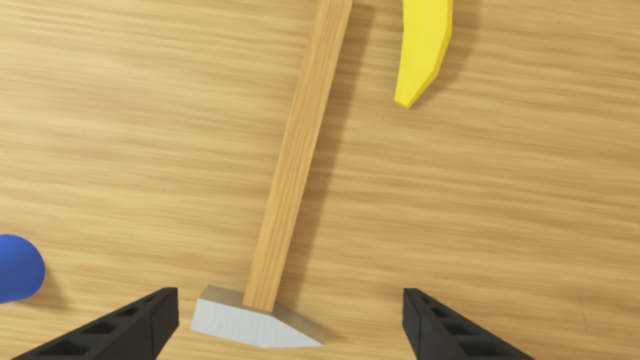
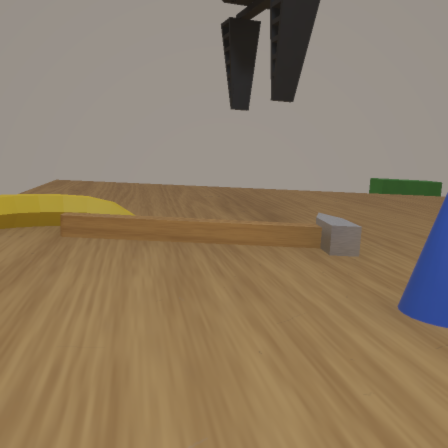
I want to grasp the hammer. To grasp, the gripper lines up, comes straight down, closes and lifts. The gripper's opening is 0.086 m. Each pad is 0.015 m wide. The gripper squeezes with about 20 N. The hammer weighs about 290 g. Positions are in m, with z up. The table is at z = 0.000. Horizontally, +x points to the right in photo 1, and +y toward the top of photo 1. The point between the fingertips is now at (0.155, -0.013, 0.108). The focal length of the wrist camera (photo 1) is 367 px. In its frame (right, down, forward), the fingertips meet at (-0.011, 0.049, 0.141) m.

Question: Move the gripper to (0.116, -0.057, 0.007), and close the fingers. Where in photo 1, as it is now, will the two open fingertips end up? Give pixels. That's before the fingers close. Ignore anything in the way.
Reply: (180, 298) and (308, 298)

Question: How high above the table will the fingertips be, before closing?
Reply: 0.007 m

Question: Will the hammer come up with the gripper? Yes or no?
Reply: Yes
